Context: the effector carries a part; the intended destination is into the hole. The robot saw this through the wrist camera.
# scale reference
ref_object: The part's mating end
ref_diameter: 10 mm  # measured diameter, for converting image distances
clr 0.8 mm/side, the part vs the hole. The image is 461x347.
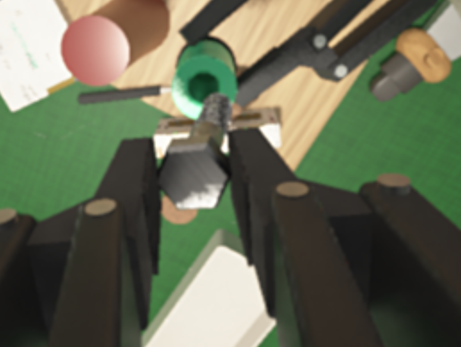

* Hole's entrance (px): x=203, y=88
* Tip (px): x=218, y=107
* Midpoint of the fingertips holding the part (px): x=193, y=167
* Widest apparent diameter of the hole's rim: 33 px
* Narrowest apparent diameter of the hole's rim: 32 px
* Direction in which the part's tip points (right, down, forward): [0.17, -0.35, 0.92]
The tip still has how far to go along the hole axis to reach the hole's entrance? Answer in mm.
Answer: Hard to tell from nearly end-on: about 6 to 24 mm. A look from the side would settle it.
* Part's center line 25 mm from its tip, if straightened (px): x=218, y=132
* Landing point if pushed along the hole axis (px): x=218, y=98
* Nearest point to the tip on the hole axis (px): x=202, y=97
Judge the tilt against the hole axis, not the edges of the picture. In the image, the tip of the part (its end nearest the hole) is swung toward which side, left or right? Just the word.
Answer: right
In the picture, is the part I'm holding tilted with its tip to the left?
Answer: No
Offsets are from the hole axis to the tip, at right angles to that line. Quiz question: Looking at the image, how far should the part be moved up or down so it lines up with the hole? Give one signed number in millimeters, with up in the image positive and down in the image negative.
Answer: +3 mm
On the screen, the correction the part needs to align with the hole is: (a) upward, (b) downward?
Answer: (a) upward
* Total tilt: 6 degrees
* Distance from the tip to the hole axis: 6 mm
